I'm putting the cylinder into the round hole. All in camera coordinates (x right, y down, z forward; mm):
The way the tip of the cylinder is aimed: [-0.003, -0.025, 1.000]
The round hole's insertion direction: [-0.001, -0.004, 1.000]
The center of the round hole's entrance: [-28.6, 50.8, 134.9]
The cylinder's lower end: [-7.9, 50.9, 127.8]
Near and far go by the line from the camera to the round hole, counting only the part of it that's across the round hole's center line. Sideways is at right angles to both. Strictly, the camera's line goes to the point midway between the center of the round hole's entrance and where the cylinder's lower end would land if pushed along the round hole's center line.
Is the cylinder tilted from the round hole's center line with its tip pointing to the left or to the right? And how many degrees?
1° left

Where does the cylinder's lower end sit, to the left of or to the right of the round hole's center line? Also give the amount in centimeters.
1.95 cm right

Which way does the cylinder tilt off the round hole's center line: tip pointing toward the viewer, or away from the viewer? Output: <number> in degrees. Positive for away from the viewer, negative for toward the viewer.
-1
